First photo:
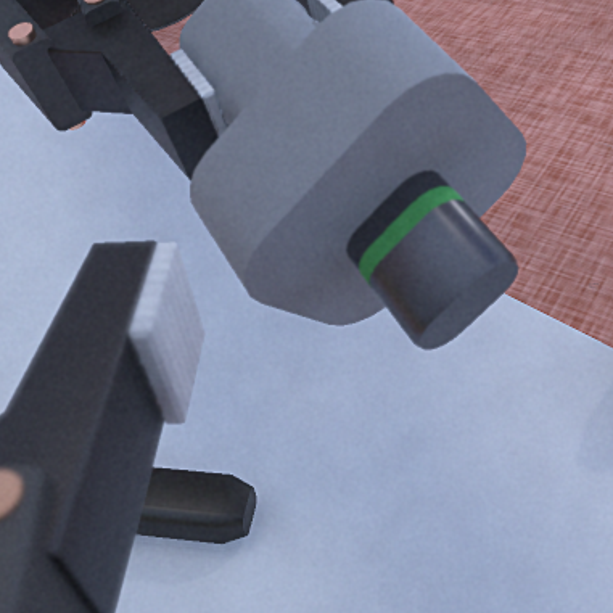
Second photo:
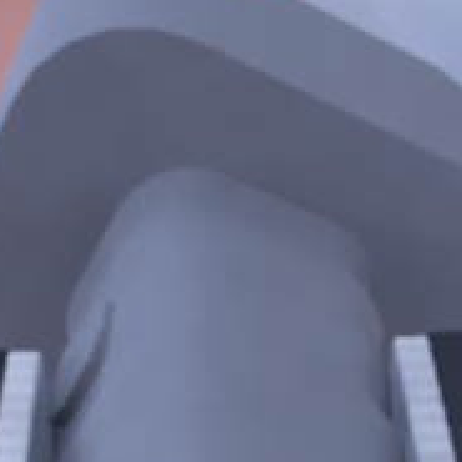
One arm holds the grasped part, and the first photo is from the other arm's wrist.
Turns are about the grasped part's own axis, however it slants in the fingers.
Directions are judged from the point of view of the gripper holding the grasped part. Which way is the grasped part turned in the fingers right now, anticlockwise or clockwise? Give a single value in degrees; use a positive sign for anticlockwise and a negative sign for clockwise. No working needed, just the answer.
-29

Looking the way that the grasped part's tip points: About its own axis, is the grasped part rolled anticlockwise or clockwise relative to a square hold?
Clockwise

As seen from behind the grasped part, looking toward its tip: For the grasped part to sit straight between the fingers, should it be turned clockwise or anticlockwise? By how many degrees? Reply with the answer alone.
29 deg anticlockwise
